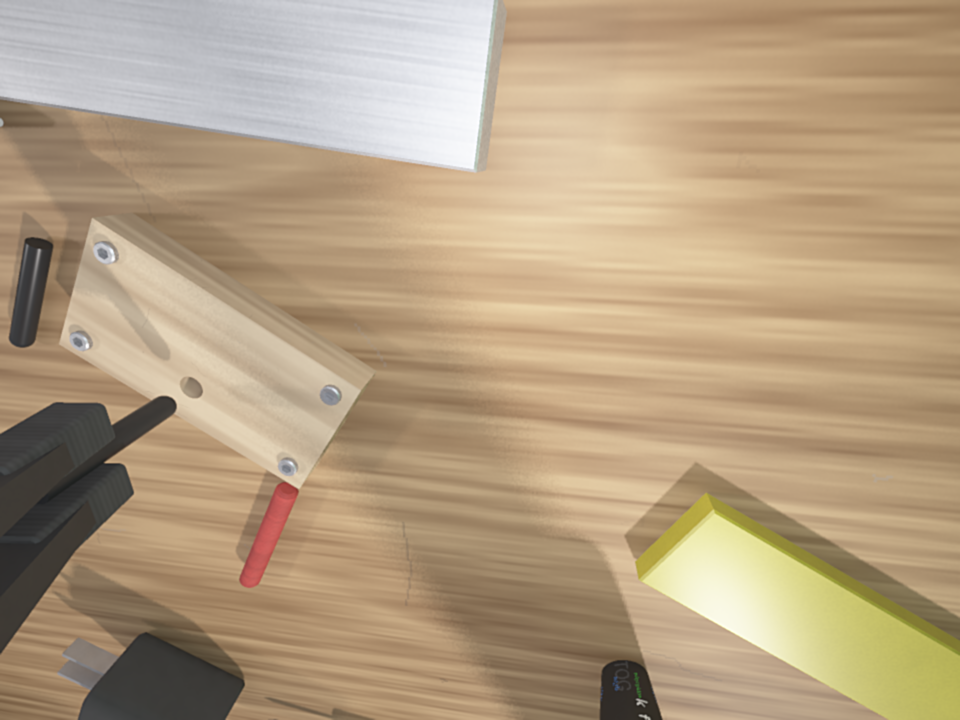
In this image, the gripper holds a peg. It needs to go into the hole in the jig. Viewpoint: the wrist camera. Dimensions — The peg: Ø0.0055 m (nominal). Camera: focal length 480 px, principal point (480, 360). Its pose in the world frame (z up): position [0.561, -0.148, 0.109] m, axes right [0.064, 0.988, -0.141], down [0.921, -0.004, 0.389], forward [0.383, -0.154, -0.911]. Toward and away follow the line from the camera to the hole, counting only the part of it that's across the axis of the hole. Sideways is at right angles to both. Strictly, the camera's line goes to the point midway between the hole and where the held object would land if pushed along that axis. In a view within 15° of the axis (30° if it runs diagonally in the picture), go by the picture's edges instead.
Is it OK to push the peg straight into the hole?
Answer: Yes. It's lined up and straight, so push it straight in.
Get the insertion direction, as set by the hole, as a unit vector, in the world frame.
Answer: [0.00, 0.00, -1.00]
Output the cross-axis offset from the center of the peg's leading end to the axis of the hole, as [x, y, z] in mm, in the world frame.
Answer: [-0.3, 0.1, 0.0]
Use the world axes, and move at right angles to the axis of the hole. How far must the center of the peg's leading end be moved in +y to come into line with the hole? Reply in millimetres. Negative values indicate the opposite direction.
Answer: +0.1
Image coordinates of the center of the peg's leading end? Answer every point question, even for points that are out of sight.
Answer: (171, 401)
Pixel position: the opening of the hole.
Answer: (191, 387)
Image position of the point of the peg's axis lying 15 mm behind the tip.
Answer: (120, 434)
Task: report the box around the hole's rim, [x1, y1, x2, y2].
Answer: [179, 376, 202, 398]
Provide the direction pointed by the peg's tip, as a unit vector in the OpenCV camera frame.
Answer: [0.14, -0.40, 0.91]
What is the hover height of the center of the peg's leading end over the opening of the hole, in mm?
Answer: 6.9 mm
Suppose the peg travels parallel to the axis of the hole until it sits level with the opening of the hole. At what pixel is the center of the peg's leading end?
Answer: (191, 388)
